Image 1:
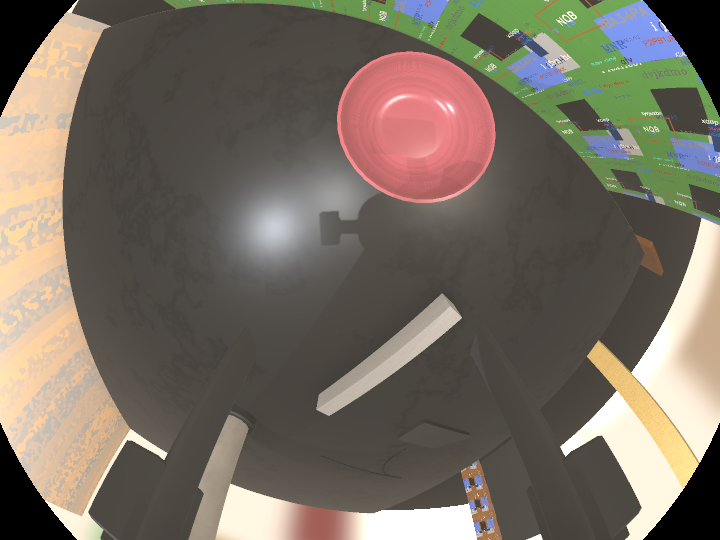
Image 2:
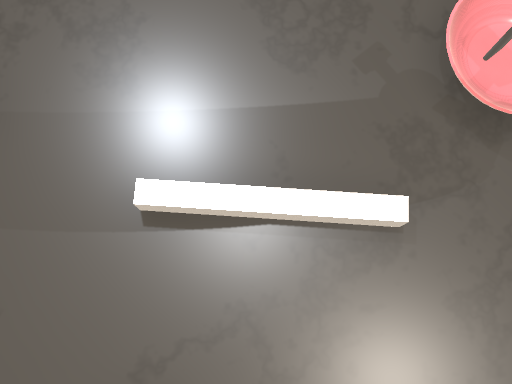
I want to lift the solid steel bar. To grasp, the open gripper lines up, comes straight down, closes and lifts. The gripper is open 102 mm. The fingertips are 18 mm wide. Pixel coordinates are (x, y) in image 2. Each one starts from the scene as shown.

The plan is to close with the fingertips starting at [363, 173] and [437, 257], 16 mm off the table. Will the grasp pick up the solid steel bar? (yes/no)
no

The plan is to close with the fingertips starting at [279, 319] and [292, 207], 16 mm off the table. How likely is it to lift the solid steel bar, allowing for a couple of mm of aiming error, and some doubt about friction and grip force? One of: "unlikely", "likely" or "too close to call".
unlikely

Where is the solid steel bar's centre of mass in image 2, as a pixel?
[270, 203]
